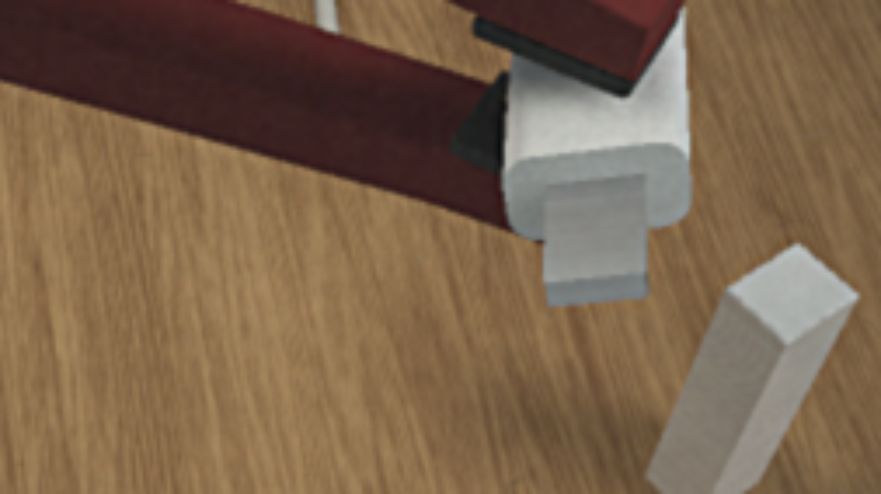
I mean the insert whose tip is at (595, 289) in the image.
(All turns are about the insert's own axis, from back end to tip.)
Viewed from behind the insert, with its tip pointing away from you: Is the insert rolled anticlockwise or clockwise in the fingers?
clockwise
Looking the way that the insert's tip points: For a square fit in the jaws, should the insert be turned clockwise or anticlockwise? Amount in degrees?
anticlockwise, 17°
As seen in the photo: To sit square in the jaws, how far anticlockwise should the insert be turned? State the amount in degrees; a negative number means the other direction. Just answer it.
-17
